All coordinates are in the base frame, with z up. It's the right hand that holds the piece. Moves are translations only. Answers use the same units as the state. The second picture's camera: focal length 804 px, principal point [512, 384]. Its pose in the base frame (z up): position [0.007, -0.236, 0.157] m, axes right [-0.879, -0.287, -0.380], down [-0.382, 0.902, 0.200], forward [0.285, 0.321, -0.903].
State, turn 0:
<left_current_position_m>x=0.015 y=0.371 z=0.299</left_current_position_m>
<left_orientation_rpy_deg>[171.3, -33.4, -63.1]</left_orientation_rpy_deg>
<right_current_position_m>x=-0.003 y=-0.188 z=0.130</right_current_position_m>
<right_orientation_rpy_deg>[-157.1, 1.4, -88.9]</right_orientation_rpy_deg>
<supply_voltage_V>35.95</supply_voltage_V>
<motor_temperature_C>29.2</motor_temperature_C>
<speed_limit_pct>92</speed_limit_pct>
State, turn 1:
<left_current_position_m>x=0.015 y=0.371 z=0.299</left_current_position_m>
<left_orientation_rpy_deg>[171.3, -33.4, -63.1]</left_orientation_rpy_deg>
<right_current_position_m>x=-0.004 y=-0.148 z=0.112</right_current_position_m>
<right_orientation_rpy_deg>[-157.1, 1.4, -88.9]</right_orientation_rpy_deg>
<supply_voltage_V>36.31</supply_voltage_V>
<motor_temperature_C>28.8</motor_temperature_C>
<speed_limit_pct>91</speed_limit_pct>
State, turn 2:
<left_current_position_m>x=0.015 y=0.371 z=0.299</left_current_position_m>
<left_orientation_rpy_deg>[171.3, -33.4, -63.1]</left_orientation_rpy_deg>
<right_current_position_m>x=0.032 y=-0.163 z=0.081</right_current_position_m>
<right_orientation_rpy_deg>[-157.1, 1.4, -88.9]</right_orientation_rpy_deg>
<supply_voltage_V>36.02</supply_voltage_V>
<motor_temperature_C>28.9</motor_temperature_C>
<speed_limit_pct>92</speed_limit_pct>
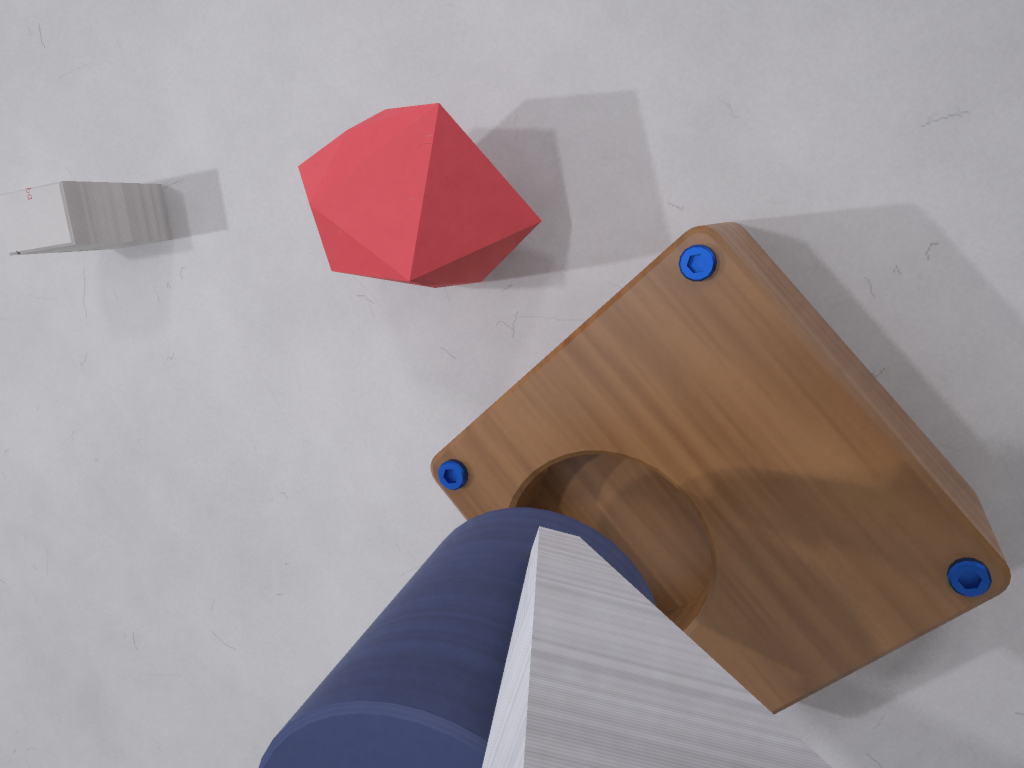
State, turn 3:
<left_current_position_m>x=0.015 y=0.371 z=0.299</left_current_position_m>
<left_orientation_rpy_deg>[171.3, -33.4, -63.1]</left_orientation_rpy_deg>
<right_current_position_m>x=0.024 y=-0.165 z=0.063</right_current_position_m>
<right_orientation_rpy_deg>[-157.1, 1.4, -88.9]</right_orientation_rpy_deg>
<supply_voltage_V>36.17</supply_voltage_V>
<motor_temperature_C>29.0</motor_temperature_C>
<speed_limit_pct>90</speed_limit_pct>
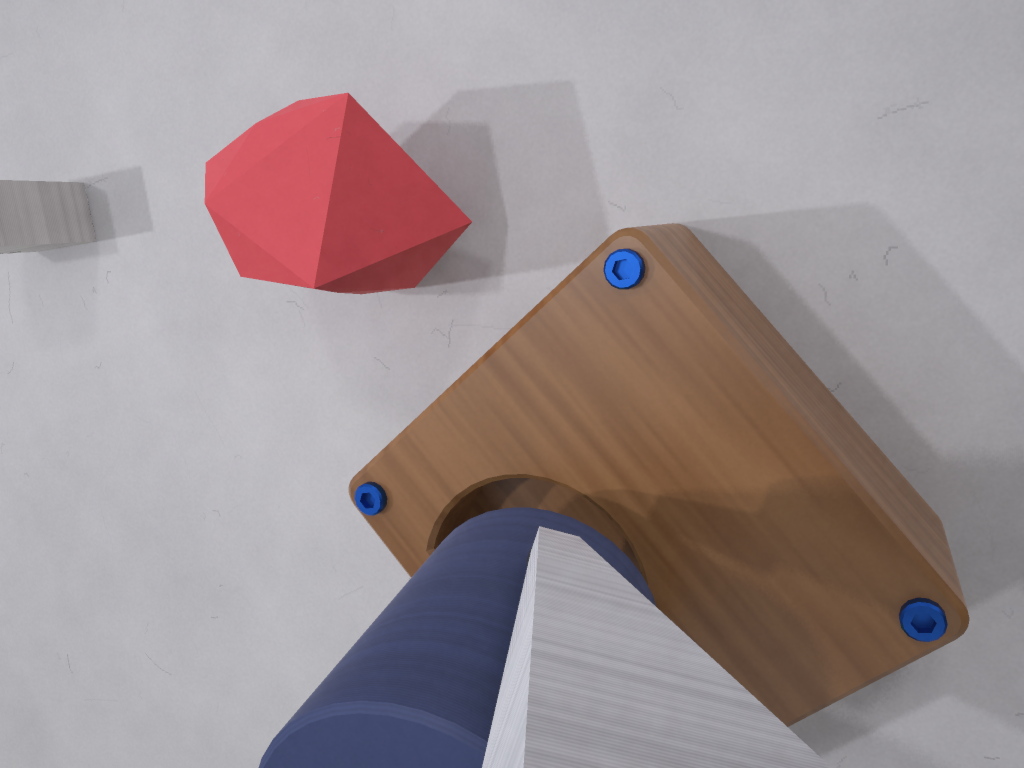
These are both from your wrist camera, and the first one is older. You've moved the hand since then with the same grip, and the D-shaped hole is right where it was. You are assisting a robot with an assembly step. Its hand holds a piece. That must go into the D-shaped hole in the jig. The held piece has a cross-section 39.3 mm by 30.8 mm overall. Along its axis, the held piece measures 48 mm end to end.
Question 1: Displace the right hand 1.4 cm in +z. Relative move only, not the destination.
x=0.000 y=0.000 z=0.014
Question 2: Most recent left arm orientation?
[171.3, -33.4, -63.1]
